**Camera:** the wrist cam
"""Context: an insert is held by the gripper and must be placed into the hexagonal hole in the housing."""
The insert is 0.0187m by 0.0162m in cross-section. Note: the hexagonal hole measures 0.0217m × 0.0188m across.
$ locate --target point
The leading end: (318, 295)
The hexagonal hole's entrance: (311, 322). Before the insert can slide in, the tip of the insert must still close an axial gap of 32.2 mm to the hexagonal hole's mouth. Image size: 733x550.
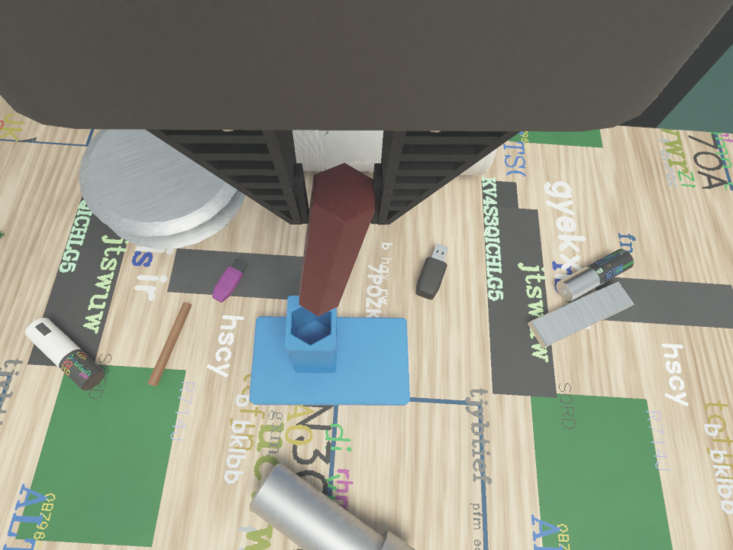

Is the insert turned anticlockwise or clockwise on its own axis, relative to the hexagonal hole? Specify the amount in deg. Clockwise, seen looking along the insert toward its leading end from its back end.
0°

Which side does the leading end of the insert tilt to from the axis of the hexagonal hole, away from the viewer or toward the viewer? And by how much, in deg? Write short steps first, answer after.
Leading end at (318, 295)
50 mm back along its center line: (331, 243)
If it were straight, that would be at (312, 241)
The difference has a component of 3.8 px toward the viewer
At about 2.81 px/mm, that's 3.8 / 2.81 = 1.4 mm
Its back end leans asin(1.4 / 50) = 2° that way, so its leading end points away from the viewer
Answer: 2° away

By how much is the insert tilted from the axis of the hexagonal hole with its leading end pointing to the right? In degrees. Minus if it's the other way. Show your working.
Leading end at (318, 295)
50 mm back along its center line: (331, 243)
If it were straight, that would be at (312, 241)
The difference has a component of 18.6 px to the right
At about 3.13 px/mm, that's 18.6 / 3.13 = 5.9 mm
Its back end leans asin(5.9 / 50) = 7° that way, so its leading end points to the left
Answer: -7

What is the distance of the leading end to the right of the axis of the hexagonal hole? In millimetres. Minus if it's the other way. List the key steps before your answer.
Leading end at (318, 295), hexagonal hole at (311, 322)
Gap along the axis ≈ 32.2 mm
Pushed straight in, it lands at (321, 318)
Its miss has a component of 10.8 px to the right
Scale that way ≈ 2.11 px/mm
Offset = 10.8 / 2.11 = 5.1 mm
Answer: 5.1

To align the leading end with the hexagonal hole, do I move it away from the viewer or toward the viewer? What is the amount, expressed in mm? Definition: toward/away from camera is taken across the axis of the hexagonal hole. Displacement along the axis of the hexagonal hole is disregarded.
1.1 mm toward

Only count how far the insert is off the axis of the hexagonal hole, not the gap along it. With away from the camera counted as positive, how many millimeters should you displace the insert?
-1.1 mm

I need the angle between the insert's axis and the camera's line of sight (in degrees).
20

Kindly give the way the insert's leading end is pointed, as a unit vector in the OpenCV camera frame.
[-0.16, 0.38, 0.91]
